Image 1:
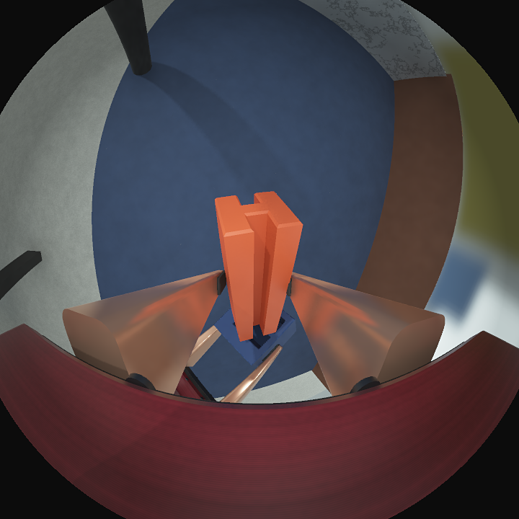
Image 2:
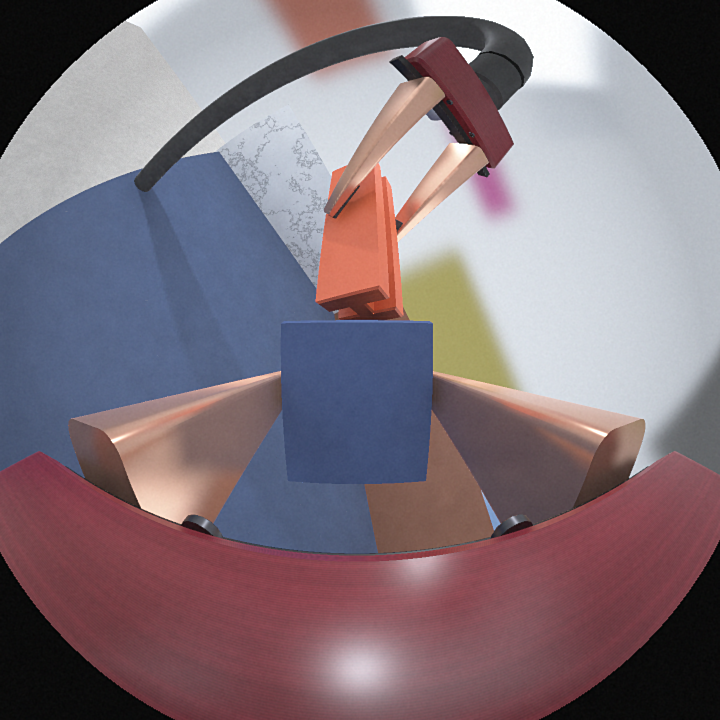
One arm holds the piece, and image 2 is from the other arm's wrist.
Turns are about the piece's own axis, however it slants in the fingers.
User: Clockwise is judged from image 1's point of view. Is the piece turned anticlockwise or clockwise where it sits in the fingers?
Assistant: anticlockwise

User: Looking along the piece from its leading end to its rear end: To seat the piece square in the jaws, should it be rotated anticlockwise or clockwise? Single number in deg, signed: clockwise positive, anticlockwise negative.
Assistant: -17

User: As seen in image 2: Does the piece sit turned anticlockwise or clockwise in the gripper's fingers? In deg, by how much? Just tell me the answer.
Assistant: clockwise, 17°
